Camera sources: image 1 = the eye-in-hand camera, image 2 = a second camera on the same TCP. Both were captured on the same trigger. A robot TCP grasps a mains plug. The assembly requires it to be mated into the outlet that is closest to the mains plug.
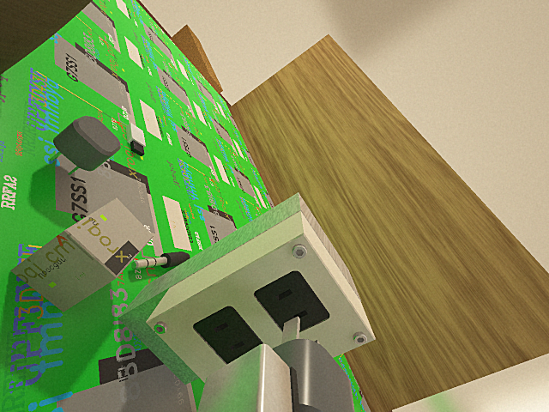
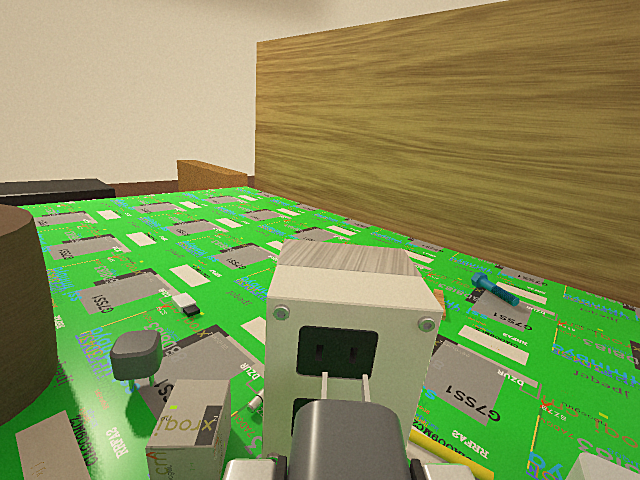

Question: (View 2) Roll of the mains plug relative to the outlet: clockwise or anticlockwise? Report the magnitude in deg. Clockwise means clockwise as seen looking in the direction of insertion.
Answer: 3° anticlockwise
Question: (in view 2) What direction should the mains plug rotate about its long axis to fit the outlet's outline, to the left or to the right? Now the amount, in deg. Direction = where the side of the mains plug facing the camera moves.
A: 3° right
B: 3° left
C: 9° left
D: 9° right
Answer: A
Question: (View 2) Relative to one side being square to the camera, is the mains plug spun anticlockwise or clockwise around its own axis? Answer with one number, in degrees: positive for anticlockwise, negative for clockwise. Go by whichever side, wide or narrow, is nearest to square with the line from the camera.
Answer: -5
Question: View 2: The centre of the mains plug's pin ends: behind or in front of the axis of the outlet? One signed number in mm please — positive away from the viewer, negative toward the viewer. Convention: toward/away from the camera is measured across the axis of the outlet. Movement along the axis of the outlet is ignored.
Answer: -3
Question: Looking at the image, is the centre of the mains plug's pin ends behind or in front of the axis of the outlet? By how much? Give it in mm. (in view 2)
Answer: 3 mm in front
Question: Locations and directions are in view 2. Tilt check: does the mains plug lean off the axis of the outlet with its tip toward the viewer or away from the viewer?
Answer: toward
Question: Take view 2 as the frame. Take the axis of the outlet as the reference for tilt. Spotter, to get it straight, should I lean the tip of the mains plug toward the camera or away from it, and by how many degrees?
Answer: Away from the camera, 4°
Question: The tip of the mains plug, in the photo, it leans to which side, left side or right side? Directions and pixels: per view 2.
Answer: right
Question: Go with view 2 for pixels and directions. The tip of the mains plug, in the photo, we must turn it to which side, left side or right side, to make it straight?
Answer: left
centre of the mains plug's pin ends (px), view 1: (301, 331)
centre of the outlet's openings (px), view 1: (292, 305)
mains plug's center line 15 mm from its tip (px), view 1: (300, 368)
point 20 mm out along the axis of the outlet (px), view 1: (292, 343)
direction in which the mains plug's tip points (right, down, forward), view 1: [0.14, -0.33, 0.94]
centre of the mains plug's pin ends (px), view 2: (344, 379)
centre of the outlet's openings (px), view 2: (336, 354)
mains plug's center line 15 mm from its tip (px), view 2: (345, 424)
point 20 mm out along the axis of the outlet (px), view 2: (339, 399)
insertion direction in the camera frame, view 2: [0.01, -0.34, 0.94]
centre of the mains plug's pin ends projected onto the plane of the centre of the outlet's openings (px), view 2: (341, 347)
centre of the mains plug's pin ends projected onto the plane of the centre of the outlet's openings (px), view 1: (300, 304)
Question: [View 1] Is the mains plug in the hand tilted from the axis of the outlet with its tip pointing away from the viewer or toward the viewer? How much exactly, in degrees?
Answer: 0°
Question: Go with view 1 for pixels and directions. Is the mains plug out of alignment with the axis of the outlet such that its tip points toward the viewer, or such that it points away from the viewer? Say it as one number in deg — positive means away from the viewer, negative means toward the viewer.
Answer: 0
